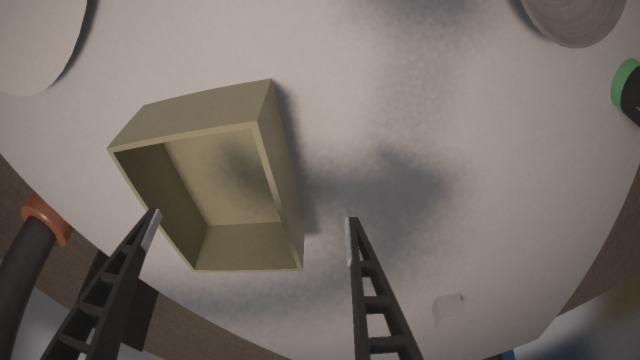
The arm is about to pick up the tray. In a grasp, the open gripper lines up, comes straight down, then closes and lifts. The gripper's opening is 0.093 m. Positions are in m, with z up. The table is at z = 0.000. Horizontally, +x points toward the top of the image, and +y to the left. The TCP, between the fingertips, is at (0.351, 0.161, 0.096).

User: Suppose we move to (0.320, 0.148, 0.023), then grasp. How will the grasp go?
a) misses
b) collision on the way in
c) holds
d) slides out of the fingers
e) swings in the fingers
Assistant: c

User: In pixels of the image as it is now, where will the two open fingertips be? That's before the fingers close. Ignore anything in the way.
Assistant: (227, 168) and (353, 171)

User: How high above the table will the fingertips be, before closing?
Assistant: 0.023 m
